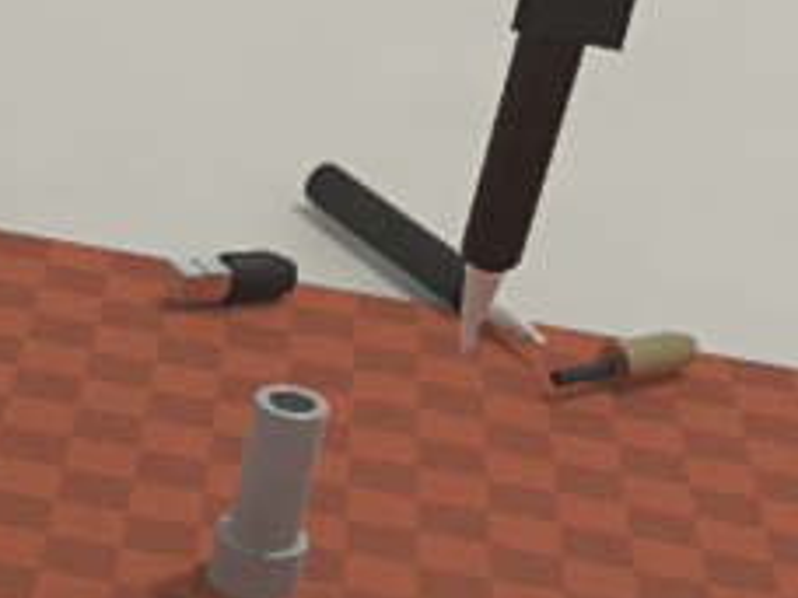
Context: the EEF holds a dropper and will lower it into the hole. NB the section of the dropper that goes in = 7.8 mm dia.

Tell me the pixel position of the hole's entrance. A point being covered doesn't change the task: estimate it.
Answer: x=292, y=401
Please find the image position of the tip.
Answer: x=462, y=352
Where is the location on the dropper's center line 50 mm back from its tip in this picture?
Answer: x=519, y=154
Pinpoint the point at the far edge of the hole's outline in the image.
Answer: x=295, y=392
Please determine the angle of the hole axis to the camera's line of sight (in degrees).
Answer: 65 degrees
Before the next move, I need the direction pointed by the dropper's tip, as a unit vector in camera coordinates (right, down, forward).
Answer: [0.00, 0.51, 0.86]
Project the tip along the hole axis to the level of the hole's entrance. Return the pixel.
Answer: x=449, y=401
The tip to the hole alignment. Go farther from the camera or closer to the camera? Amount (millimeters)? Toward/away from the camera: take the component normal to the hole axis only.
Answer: closer, 14.4 mm
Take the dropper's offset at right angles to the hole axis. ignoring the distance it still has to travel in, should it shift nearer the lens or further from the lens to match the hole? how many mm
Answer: nearer the lens, 14.4 mm
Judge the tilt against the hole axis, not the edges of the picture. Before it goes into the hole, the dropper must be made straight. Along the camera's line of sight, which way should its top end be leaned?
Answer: Away from the camera
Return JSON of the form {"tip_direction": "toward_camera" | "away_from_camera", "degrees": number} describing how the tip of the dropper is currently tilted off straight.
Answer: {"tip_direction": "away_from_camera", "degrees": 25}
